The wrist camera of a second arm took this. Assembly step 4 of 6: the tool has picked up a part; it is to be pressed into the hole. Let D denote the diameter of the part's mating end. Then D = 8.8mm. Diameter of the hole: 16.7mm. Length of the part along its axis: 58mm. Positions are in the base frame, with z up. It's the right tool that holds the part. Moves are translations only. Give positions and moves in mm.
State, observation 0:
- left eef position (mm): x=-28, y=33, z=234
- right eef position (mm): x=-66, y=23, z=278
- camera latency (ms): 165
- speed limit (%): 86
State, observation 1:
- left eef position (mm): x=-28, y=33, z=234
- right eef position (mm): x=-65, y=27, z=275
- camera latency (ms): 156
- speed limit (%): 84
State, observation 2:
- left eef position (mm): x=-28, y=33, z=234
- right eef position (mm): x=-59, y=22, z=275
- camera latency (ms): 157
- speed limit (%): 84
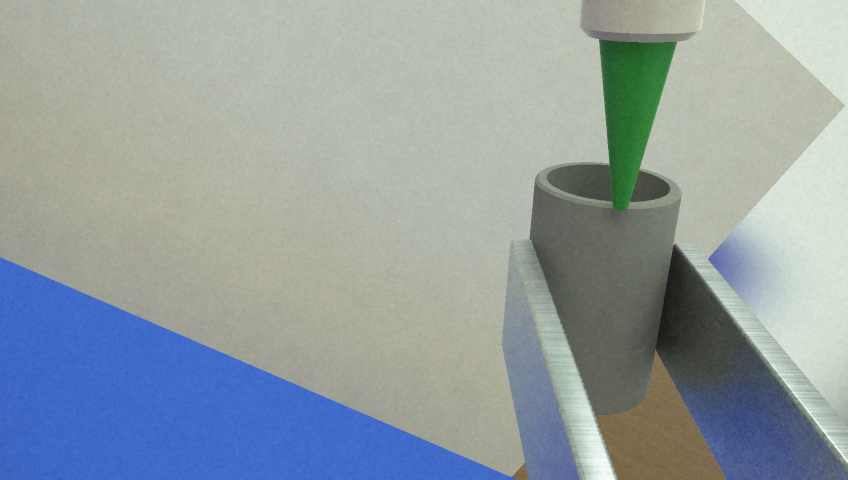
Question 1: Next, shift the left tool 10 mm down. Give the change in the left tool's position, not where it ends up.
x=0, y=0, z=-10
